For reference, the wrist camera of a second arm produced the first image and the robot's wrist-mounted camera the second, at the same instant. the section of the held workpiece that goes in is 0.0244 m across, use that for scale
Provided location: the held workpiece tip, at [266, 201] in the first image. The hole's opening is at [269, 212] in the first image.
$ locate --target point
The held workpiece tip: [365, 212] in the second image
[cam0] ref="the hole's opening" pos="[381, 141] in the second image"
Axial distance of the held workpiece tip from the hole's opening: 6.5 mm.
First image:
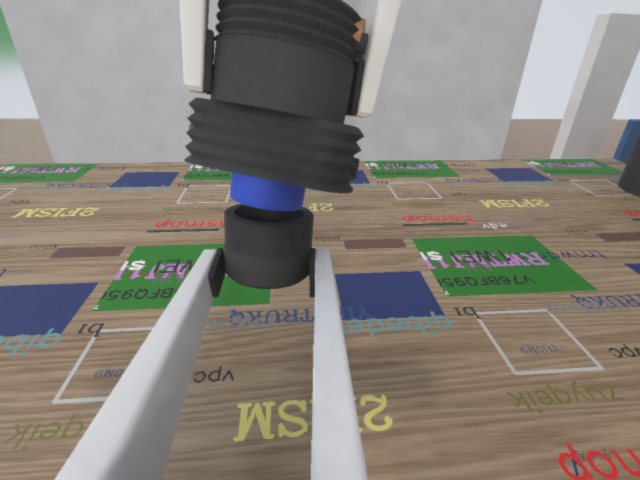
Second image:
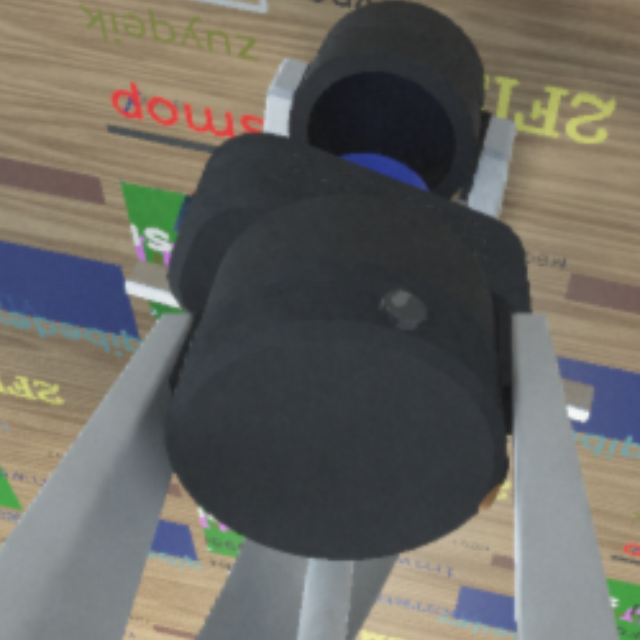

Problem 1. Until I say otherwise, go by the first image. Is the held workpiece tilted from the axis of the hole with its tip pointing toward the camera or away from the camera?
toward
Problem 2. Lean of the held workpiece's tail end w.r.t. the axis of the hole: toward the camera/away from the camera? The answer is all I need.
away
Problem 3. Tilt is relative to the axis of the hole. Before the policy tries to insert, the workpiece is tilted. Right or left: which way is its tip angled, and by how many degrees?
Left, 7 degrees
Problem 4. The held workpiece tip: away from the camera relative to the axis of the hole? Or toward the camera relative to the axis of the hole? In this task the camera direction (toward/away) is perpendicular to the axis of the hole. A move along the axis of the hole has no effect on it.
toward
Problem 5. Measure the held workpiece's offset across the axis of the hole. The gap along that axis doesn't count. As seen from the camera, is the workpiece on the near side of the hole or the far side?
near
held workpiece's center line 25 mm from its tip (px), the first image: [277, 125]
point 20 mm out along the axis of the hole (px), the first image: [271, 157]
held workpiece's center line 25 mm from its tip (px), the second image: [355, 299]
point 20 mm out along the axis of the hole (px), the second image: [359, 204]
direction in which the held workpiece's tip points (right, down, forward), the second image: [-0.02, -0.60, 0.80]
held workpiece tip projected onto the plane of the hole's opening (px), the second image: [372, 192]
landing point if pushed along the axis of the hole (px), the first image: [266, 220]
